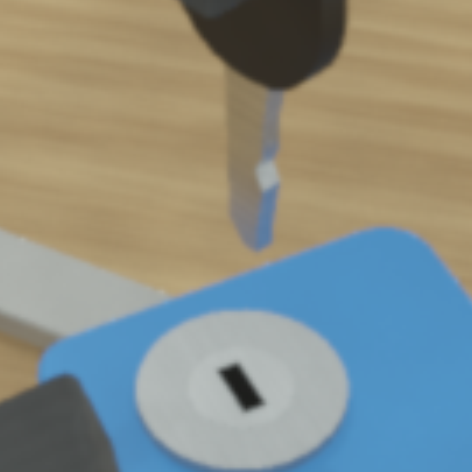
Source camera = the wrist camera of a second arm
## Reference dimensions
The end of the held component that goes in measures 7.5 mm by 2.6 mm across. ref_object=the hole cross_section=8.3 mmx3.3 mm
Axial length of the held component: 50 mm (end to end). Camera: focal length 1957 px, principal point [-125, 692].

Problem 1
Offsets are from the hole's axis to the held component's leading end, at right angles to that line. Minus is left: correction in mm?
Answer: -0.9 mm
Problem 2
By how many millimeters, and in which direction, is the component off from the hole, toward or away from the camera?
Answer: 4.2 mm away from the camera
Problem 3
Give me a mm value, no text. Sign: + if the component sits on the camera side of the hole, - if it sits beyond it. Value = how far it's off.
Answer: -4.2
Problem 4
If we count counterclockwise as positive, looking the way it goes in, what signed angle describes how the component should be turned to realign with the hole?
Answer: -14°
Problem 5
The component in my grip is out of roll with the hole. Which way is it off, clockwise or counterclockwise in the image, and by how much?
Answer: Counterclockwise, by 14°.
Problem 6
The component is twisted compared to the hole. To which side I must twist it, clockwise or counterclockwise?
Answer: Clockwise
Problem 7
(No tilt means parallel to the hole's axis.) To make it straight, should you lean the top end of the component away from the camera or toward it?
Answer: toward
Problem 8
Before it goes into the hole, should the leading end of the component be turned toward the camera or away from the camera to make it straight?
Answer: away
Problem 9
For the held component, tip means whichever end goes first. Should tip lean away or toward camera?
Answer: away
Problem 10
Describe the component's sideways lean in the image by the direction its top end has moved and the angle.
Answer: Left, 4°
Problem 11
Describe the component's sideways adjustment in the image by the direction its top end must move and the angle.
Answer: Right, 4°
